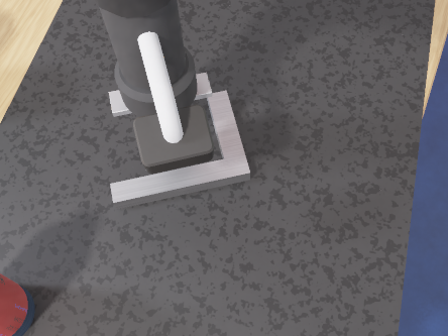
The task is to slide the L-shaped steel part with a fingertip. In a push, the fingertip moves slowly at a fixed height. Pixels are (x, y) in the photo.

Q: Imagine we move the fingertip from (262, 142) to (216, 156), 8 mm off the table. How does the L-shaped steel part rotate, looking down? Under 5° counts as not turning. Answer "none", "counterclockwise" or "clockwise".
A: none
